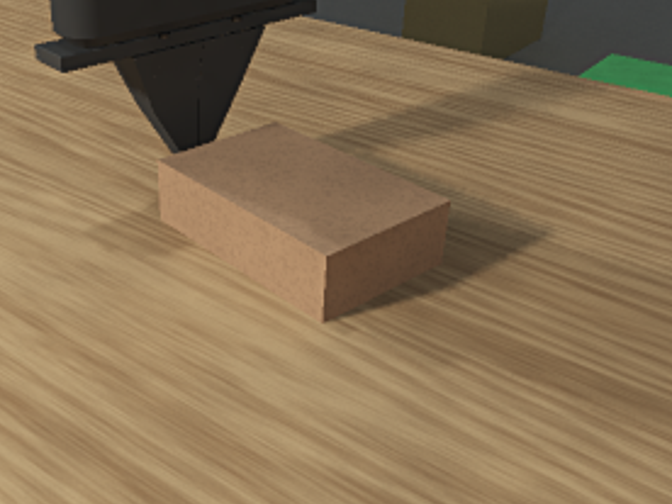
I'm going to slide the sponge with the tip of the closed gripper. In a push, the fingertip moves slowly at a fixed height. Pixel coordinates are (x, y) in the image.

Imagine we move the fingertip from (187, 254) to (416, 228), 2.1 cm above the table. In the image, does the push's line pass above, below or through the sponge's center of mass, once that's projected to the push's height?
Below it

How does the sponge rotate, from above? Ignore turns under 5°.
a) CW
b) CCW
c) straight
b
